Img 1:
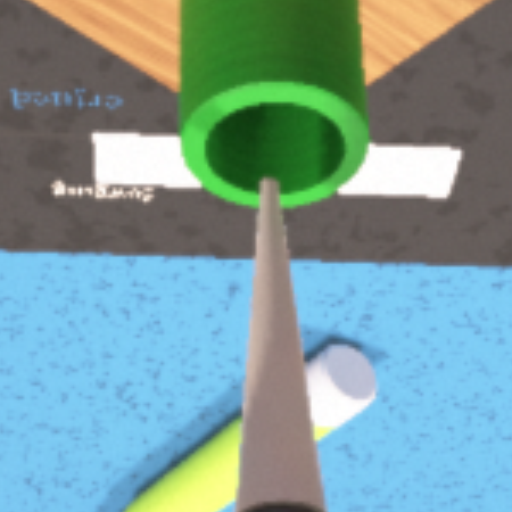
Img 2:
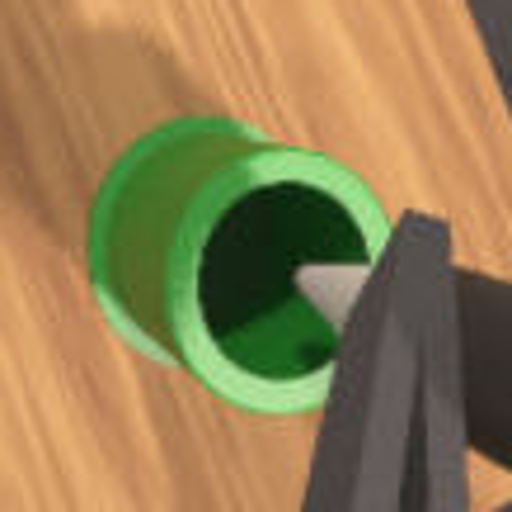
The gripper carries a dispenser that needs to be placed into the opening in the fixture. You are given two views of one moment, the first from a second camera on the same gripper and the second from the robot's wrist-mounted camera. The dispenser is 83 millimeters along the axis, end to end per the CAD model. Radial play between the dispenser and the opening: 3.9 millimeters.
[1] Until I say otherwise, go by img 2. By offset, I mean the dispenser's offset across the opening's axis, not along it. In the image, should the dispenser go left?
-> Yes

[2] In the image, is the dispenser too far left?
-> No
